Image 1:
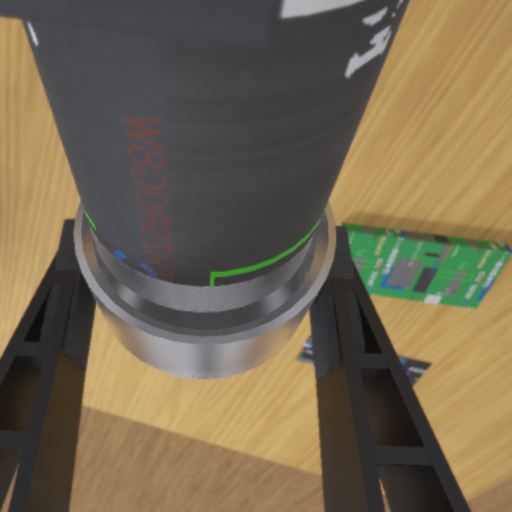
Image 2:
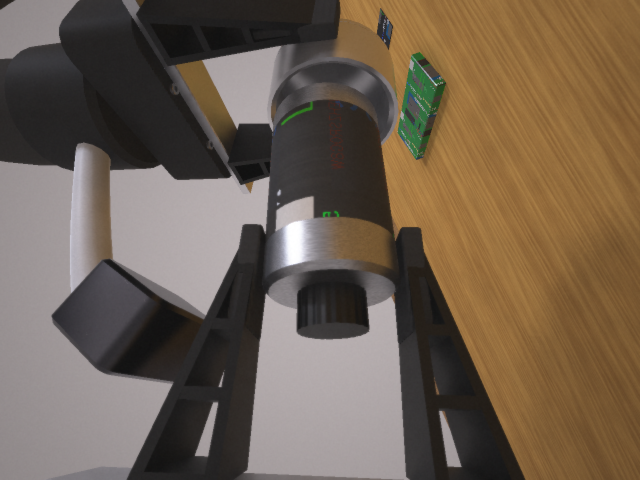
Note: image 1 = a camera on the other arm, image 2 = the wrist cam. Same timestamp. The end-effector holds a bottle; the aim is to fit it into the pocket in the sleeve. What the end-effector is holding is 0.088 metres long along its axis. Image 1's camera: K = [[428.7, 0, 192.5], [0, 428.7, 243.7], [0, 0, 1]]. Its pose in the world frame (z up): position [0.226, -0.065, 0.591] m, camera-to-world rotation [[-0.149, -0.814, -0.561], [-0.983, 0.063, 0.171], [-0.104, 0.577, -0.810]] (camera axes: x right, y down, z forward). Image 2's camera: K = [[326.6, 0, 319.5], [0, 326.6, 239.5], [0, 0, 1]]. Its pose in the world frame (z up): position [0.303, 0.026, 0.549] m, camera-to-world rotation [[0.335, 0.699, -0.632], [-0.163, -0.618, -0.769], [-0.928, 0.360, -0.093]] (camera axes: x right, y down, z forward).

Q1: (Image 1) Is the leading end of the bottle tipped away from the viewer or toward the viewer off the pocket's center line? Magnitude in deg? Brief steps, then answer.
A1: If it were straight, the bottle would be seen about 35° from end-on
It's seen about 38° from end-on
Its rear end leans 38 - 35 = 3° away from the viewer, so its leading end points toward the viewer
Answer: 3° toward

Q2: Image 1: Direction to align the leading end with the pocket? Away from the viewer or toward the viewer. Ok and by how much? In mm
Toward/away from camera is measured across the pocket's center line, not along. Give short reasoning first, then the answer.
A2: Image 1: leading end at (201,218), pocket at (204,218)
Image 2: leading end at (325,125), pocket at (332,119)
Let g be the gap along the axis, d the offset away from image 1's camera, and s the offset to the right in image 1
s ≈ -0.5 mm
In image 1 it looks -0.1 mm out along the axis: 0.57 g + 0.82 d = -0.1
In image 2 it looks 2.5 mm out along the axis: 0.66 g - 0.12 d + 0.74 s = 2.5
Solving: g = 3.8 mm, d = -2.8 mm
Answer: 2.8 mm away

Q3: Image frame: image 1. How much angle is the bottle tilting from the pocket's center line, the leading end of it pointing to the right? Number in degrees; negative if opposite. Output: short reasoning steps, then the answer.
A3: Leading end at (201,218)
30 mm back along its center line: (206,95)
If it were straight, that would be at (204,101)
The difference has a component of 1.6 px to the right
At about 6.77 px/mm, that's 1.6 / 6.77 = 0.2 mm
Its rear end leans asin(0.2 / 30) = 0° that way
Answer: 0
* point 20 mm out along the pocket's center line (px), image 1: (206,153)
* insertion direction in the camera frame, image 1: [0.01, 0.52, 0.85]
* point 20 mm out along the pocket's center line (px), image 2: (331,153)
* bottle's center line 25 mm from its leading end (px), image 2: (327,170)
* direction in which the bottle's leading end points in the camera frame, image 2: [-0.02, -0.88, 0.48]
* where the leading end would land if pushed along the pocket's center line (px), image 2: (325,119)
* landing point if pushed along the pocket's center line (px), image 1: (201,229)
